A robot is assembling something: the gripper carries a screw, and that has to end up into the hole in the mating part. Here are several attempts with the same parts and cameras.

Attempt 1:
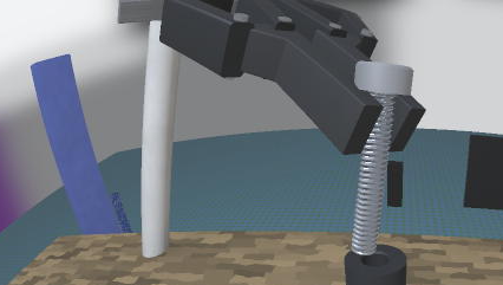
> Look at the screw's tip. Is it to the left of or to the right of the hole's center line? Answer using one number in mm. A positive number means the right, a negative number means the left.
-3.7
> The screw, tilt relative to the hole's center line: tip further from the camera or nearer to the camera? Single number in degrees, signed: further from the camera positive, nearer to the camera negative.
-1.2
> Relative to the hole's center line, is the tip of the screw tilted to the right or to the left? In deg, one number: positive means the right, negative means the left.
-8.5
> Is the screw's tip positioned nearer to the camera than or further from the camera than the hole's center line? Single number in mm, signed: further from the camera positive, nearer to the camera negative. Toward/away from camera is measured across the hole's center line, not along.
1.3

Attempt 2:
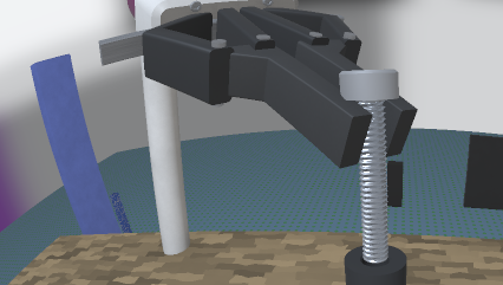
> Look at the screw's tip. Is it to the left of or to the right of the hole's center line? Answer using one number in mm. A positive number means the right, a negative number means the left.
0.0
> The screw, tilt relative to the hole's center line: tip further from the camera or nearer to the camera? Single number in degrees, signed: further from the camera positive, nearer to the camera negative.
0.0
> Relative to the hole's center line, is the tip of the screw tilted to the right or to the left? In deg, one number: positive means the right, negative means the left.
0.0
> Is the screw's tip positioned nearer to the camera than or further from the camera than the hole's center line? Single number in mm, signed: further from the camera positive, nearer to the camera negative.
0.0

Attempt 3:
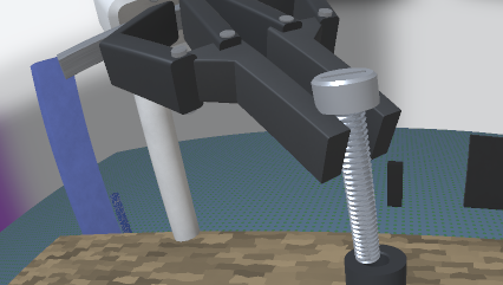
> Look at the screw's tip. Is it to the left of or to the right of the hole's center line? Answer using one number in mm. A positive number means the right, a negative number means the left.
-2.4
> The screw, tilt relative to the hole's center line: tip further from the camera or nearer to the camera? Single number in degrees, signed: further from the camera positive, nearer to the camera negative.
11.5
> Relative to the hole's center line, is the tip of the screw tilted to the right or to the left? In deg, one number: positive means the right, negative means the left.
3.6
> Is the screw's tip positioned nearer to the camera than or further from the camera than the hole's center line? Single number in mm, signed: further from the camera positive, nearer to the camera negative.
0.0

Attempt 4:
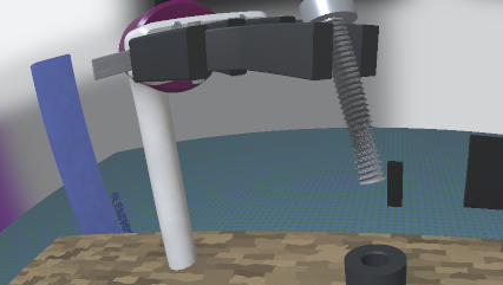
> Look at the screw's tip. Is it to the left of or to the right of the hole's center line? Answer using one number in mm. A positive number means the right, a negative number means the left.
-0.1
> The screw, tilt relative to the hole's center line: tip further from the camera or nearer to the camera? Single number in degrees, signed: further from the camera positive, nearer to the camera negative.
-12.3
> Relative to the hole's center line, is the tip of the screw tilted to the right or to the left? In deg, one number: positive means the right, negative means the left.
11.2
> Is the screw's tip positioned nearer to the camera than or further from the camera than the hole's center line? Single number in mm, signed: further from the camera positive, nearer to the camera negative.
-0.1

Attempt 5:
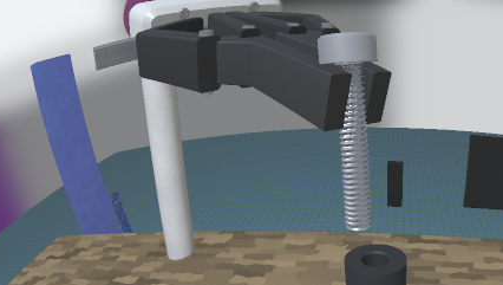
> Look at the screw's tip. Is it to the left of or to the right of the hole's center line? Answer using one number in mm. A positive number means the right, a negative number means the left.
-4.9
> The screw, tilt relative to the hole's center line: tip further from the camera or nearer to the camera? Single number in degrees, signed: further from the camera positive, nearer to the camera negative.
-0.3
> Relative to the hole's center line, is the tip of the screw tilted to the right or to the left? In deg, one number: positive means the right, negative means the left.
0.2
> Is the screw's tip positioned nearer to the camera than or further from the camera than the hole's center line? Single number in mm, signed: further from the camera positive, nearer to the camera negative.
2.0

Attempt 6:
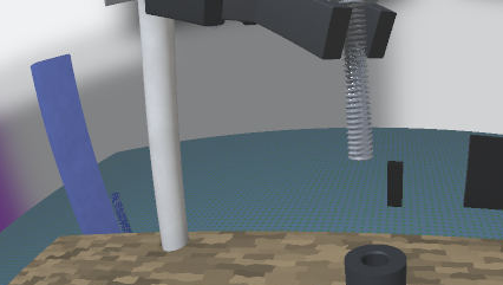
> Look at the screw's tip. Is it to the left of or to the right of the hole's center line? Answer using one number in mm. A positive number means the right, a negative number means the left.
-3.4
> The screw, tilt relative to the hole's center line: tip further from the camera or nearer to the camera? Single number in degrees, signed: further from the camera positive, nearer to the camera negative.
0.0
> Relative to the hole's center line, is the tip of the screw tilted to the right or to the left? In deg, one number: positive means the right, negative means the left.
0.0
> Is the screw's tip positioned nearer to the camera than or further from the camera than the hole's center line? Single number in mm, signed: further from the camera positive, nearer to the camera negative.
12.1

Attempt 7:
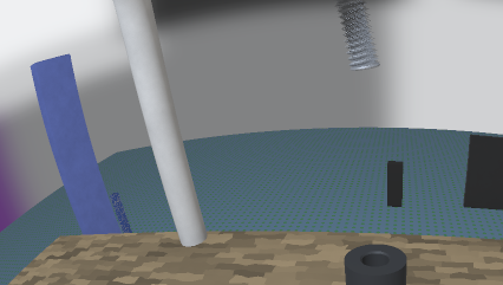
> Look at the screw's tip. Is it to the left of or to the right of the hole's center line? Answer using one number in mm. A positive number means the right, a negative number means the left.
-0.8
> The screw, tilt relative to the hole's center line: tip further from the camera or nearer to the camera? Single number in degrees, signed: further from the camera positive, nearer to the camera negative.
6.2
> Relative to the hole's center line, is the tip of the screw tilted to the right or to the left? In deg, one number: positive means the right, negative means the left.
7.9
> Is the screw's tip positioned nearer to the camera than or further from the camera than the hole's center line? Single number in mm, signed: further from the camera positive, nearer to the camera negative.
-1.1
